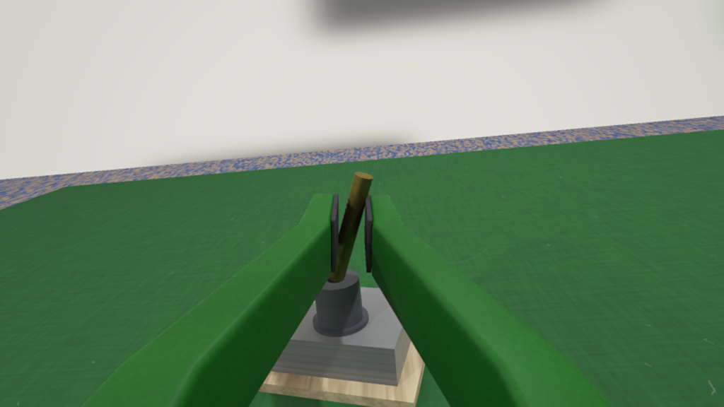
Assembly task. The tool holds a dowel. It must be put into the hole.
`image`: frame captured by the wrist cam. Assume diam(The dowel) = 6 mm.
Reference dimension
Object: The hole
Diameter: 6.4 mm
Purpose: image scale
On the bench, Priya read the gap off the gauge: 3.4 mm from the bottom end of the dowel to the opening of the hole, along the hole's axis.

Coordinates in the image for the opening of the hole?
(335, 278)

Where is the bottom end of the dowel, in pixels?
(335, 280)

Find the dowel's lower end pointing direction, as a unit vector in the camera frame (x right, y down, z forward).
[-0.25, 0.90, 0.35]

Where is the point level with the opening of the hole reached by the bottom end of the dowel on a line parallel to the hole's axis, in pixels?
(336, 289)

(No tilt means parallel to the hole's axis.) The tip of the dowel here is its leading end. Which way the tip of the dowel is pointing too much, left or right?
It points too much to the left.

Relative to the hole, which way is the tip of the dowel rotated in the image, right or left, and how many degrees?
Left, 19 degrees

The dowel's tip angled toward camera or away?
away

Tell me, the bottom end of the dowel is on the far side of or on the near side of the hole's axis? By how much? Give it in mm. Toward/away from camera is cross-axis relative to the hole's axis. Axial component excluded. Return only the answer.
8 mm to the near side

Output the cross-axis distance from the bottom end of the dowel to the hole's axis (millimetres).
8

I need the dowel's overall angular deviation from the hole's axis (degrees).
20
